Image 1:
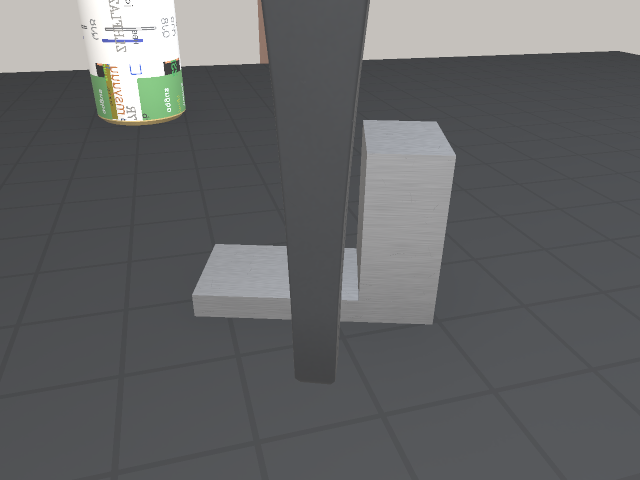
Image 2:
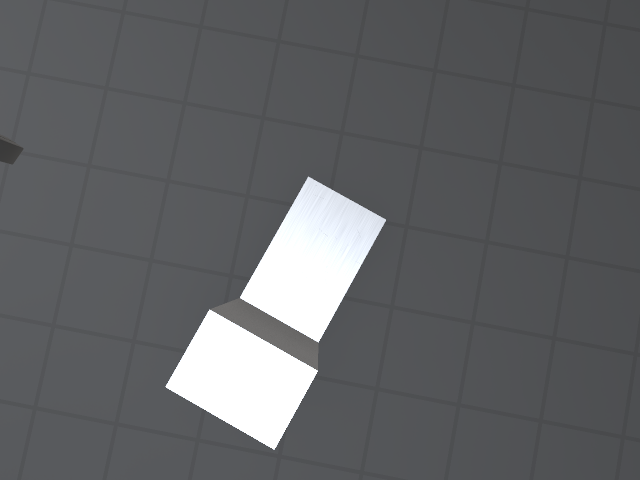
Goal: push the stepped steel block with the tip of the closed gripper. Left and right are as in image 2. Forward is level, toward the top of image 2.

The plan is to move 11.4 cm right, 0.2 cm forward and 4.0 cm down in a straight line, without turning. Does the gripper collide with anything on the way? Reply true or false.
false
